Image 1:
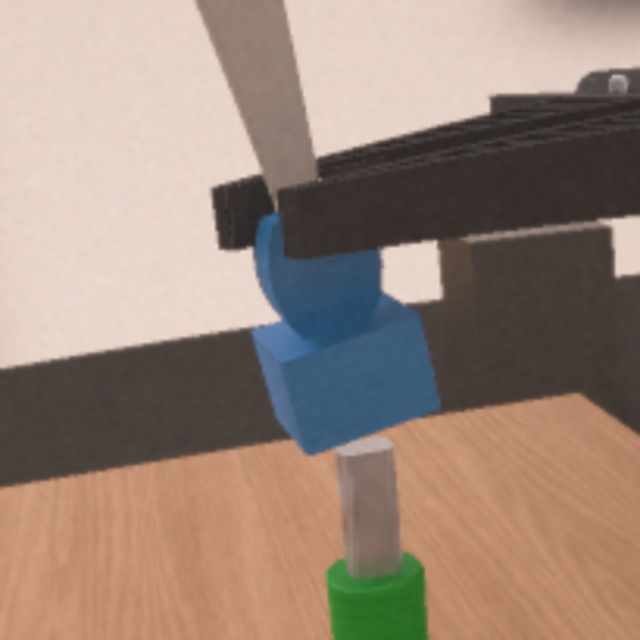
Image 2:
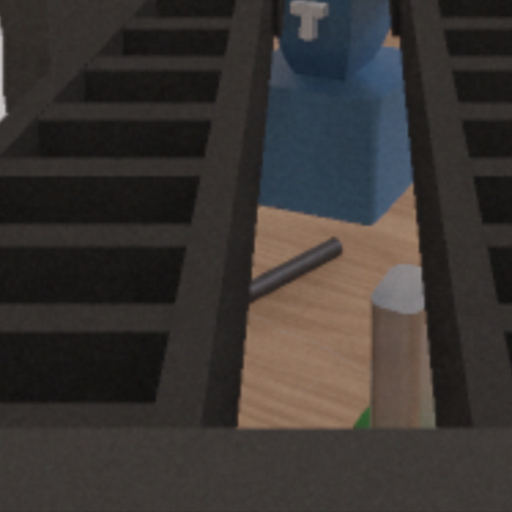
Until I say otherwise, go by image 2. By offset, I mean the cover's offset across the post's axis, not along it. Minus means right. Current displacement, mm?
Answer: 9 mm

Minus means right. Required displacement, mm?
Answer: -9 mm

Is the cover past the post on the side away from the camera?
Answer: Yes

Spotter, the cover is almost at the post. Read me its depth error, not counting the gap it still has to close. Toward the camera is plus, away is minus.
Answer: -7 mm

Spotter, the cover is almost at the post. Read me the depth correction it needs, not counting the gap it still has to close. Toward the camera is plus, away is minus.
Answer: +7 mm

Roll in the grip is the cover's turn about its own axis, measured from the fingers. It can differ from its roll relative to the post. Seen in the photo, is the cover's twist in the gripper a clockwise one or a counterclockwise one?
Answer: It's a clockwise twist.

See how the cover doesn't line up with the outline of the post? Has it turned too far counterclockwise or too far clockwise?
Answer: counterclockwise

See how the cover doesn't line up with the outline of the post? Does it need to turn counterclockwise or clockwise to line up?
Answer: clockwise

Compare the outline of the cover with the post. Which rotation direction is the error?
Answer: Counterclockwise

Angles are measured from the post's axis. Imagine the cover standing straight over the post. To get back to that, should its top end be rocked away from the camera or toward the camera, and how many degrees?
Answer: Toward the camera, 9 degrees.

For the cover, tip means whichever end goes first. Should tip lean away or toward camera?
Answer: away
